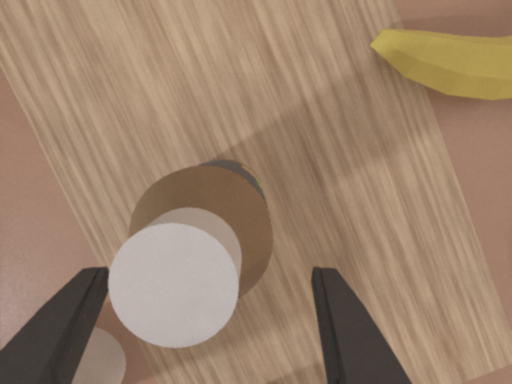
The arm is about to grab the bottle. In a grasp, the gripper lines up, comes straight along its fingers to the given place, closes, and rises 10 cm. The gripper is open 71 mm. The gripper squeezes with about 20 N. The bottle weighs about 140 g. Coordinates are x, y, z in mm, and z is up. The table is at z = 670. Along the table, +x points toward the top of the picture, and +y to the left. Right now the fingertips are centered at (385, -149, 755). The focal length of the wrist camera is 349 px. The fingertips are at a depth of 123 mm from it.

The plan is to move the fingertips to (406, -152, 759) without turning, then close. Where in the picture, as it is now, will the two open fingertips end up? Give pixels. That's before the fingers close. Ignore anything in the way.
(112, 214) and (324, 215)

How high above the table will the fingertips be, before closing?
89 mm

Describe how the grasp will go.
It's held firmly, and lifts cleanly.
